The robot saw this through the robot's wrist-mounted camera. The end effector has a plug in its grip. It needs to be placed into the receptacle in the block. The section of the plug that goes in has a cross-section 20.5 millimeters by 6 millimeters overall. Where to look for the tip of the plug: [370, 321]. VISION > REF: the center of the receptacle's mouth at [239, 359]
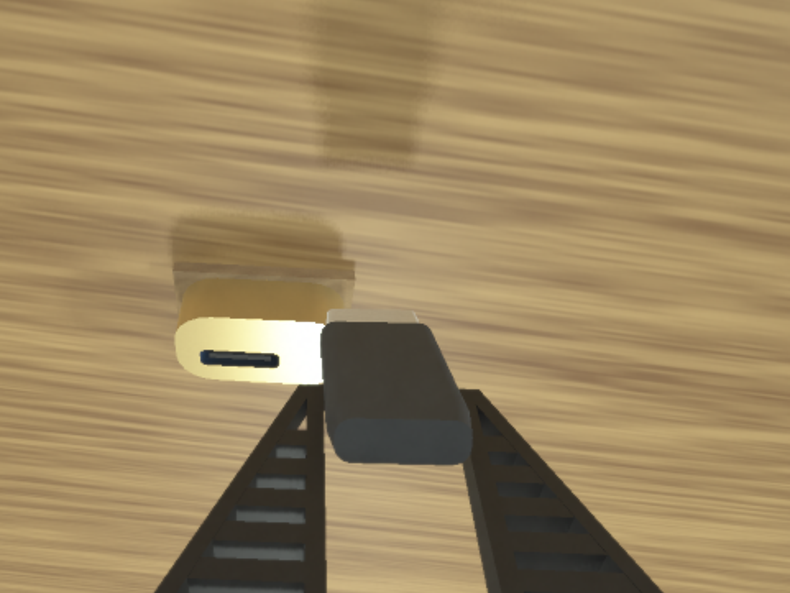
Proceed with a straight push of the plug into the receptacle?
No. Swing the plug's back end 26.9° farther from the camera, pivoting on its tip. Move the plug 32 mm left and 25 mm farther from the camera. Then slide it straight in.
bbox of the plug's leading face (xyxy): [325, 308, 416, 333]
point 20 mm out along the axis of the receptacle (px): [232, 427]
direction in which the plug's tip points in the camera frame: [0.02, -0.25, 0.97]
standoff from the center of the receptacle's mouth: 7 mm
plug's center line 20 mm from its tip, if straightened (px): [376, 395]
